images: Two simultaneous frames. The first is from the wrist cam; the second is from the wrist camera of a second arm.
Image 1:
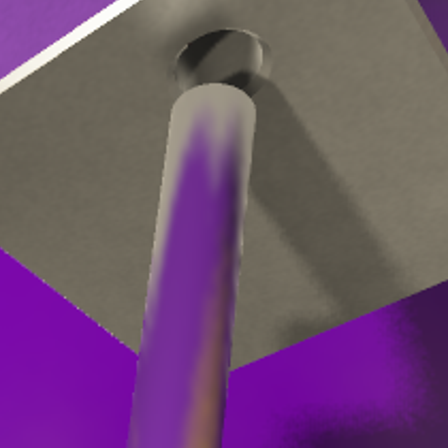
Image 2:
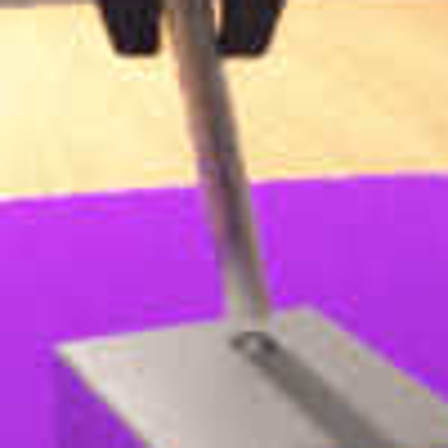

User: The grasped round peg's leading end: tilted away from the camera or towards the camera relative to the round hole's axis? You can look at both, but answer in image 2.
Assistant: Towards

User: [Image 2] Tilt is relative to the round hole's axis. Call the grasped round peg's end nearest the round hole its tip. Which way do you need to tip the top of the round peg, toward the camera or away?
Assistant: toward

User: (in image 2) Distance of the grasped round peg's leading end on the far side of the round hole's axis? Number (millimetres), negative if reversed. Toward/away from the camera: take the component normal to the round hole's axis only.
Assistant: -0.3

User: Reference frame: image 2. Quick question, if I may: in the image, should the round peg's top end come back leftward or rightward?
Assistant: It should come back 11° rightward.

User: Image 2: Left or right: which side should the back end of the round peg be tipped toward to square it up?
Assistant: Right

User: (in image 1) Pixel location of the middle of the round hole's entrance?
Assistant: [219, 72]

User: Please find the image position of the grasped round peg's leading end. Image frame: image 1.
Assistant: [213, 116]

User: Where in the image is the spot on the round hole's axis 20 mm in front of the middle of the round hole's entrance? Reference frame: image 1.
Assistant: [246, 266]

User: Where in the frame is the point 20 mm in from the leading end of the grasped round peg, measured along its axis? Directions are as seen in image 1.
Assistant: [189, 315]

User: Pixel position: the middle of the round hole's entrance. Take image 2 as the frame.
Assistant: [256, 341]

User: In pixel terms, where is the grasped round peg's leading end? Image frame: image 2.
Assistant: [250, 315]

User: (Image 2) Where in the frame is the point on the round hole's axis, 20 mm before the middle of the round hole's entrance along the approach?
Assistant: [257, 214]

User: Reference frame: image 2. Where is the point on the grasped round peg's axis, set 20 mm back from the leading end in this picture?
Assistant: [224, 187]

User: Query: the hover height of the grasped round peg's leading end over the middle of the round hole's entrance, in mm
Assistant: 4.2

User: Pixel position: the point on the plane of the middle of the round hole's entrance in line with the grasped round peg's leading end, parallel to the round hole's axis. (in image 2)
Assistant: [249, 342]

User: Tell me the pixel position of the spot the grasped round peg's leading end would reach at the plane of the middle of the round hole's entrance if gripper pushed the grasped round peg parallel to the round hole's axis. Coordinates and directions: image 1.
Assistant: [208, 77]
